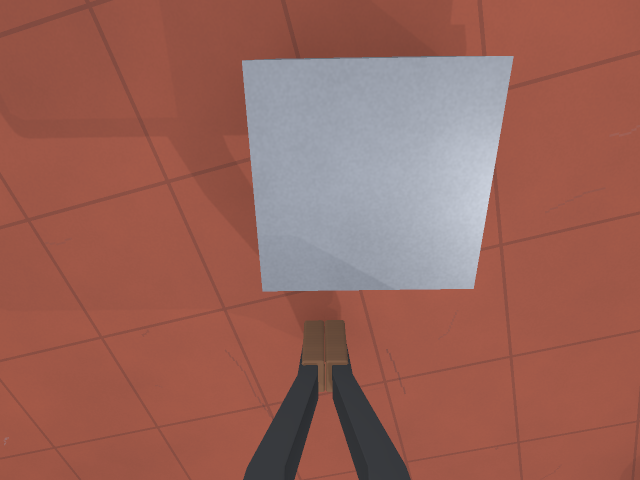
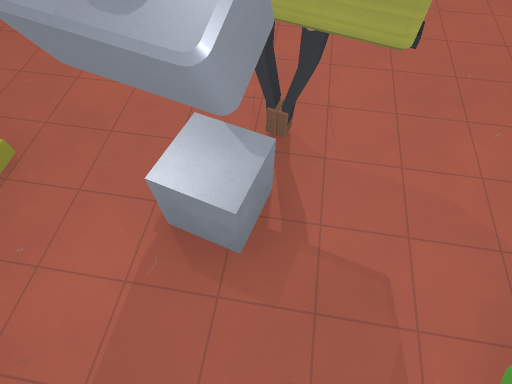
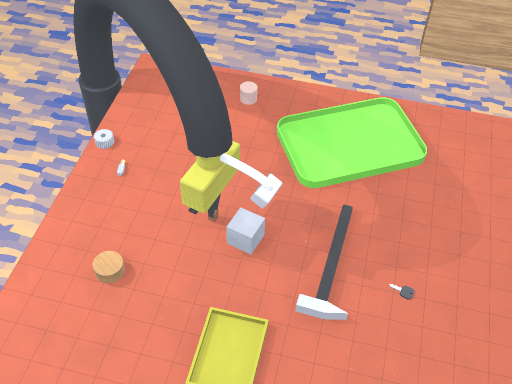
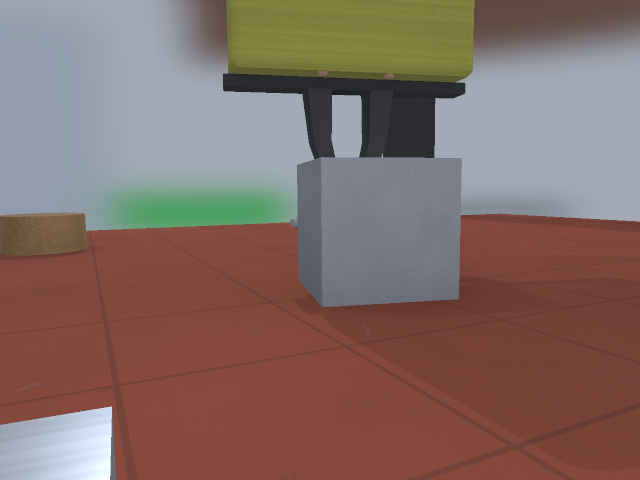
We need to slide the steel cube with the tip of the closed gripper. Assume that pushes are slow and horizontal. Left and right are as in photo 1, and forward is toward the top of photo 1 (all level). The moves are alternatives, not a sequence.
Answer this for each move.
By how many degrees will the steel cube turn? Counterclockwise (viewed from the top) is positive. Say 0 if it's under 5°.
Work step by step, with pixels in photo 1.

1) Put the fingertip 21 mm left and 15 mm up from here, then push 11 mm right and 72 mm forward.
Center of mass: (361, 160)
Path: (266, 361) to (289, 159)
Looking along the push, its line passes 19 mm left of the center of mass.
Pushing on the left turns it clockwise.
Answer: -29

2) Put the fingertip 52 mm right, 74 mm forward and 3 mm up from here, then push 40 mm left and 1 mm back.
Center of mass: (361, 160)
Path: (496, 145) to (364, 147)
The line of the push goes through the center of mass.
That leaves almost no lever to turn it.
Answer: 0

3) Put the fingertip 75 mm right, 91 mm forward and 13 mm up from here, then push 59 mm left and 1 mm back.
Center of mass: (361, 160)
Path: (607, 89) to (383, 93)
Looking along the push, its line passes 16 mm right of the center of mass.
Pushing on the right turns it counterclockwise.
Answer: 27

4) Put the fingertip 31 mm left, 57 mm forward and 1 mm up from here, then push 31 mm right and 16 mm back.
Center of mass: (361, 160)
Path: (232, 196) to (327, 241)
Looking along the push, its line passes 33 mm right of the center of mass.
Pushing on the right turns it counterclockwise.
Answer: 41

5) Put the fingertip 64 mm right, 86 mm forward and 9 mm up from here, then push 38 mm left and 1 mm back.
Center of mass: (361, 160)
Path: (553, 106) to (416, 108)
Looking along the push, its line passes 12 mm right of the center of mass.
Pushing on the right turns it counterclockwise.
Answer: 11
